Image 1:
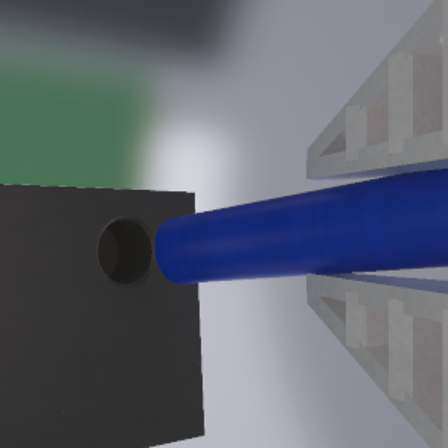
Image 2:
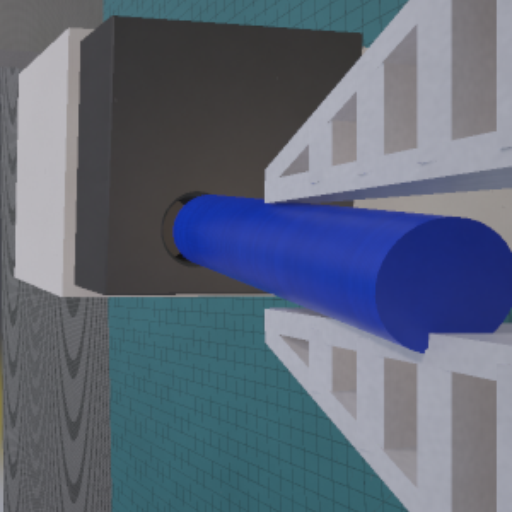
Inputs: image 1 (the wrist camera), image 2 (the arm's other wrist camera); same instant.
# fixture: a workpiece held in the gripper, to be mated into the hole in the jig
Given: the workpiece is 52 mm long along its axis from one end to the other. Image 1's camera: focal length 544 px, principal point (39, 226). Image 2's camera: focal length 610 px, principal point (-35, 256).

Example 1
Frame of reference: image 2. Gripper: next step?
Tilt the workpiece's rear end 4 degrees up in the image and 9 degrees away from the camera, pivoting on its tip. Move the workpiece 3.7 mm away from the camera. Then push it straight in.
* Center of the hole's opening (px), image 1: (127, 251)
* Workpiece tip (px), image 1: (177, 250)
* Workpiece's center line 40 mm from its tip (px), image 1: (433, 217)
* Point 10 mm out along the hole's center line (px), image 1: (160, 250)
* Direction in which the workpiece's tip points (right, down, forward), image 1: [-0.57, 0.14, 0.81]
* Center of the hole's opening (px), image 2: (196, 229)
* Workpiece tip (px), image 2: (208, 230)
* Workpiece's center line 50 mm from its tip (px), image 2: (427, 282)
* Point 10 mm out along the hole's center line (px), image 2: (227, 230)
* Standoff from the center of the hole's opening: 10.3 mm
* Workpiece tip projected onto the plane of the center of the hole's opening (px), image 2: (178, 228)
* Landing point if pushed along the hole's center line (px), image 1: (143, 251)
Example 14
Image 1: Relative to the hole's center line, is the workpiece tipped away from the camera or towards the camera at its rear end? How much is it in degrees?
Away, 9 degrees
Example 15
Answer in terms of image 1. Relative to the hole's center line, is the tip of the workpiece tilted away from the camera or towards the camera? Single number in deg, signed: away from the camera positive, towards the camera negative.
-9
